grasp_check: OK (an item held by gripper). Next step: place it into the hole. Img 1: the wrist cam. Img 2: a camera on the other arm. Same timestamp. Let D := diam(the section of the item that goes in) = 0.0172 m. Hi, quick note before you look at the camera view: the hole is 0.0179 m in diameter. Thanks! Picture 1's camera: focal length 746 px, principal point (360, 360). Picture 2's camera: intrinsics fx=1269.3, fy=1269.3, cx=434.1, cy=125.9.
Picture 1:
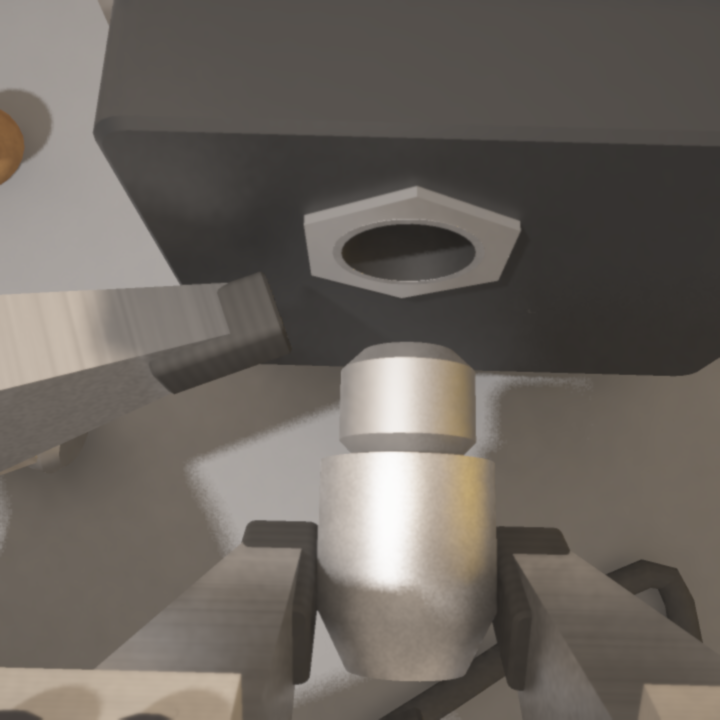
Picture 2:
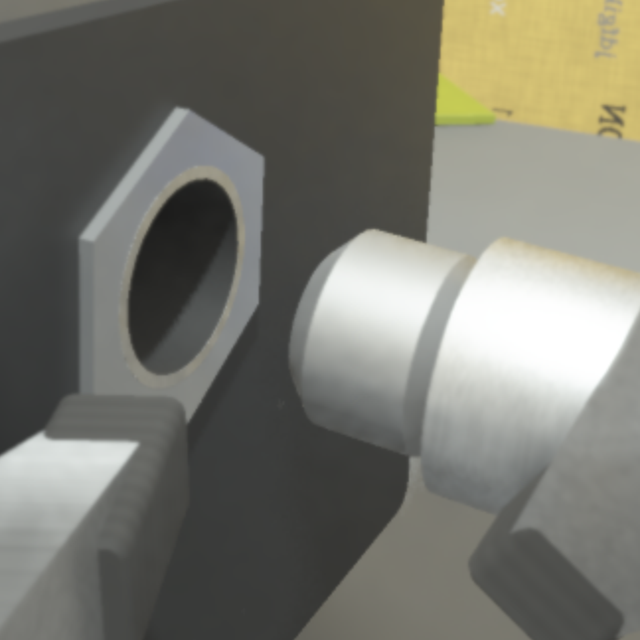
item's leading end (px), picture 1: (408, 354)
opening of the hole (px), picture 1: (408, 254)
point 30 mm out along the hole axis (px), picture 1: (405, 479)
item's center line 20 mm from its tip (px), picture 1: (406, 511)
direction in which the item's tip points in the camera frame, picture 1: [0.02, -0.97, 0.24]
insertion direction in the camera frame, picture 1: [0.03, -0.96, 0.29]
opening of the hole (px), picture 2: (186, 276)
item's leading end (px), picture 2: (322, 318)
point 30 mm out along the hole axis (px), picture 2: (501, 353)
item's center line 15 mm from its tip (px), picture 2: (484, 368)
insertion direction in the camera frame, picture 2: [-0.92, -0.17, 0.35]
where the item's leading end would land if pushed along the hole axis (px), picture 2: (187, 285)
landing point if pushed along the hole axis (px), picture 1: (409, 257)
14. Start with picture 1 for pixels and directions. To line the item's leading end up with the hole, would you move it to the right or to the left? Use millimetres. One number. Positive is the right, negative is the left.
-0.1
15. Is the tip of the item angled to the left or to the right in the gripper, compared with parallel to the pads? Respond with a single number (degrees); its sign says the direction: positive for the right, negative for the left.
0
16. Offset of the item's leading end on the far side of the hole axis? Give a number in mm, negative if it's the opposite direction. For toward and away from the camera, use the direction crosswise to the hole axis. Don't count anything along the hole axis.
1.0
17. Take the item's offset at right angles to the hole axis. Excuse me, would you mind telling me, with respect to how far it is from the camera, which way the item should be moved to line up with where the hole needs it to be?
Nearer the camera
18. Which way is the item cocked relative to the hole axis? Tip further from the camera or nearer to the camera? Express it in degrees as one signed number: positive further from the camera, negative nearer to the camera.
-3
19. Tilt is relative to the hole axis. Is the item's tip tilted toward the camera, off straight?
Yes.
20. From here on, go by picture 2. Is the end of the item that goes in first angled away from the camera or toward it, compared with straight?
toward
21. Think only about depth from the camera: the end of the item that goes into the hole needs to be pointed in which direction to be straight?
Away from the camera
